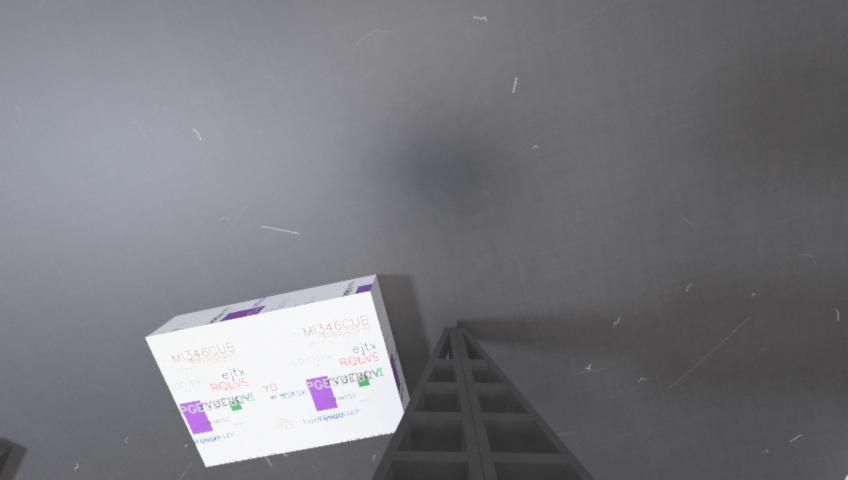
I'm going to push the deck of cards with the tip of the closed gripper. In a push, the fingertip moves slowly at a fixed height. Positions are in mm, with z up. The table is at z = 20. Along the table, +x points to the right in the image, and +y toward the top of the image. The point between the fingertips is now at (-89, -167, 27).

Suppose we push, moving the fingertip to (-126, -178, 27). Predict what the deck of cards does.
It slides along with almost no turn.

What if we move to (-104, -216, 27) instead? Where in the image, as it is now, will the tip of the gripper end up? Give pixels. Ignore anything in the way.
(422, 426)

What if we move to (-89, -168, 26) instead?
(454, 337)
